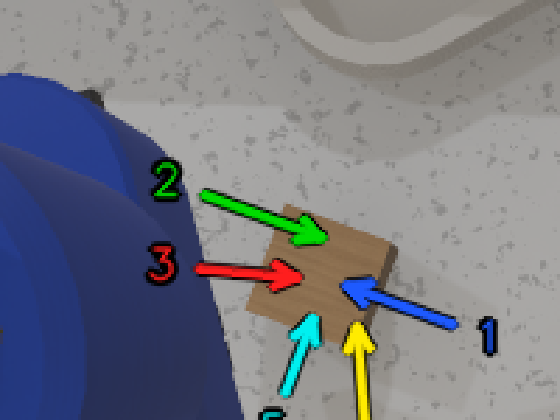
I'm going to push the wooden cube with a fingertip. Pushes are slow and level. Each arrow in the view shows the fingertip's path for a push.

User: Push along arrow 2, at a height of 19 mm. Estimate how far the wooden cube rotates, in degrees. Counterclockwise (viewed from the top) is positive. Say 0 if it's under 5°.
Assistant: -25
